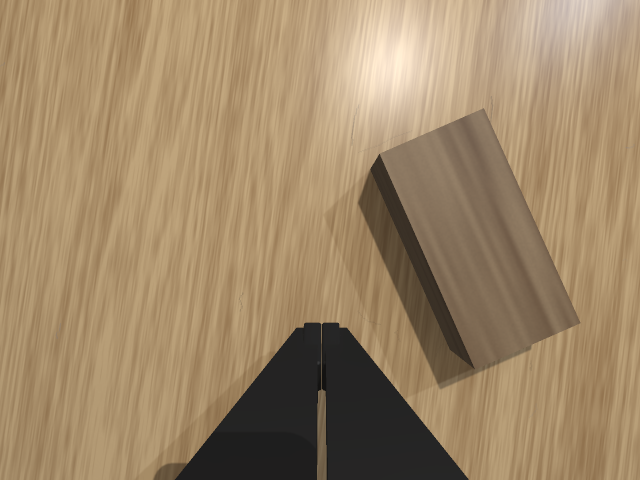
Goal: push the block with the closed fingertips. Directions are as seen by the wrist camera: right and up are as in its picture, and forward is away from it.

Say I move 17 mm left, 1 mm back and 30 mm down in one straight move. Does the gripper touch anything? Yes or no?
No

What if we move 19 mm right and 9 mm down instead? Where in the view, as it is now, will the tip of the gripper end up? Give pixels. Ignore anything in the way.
[383, 365]

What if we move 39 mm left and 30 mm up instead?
[194, 238]
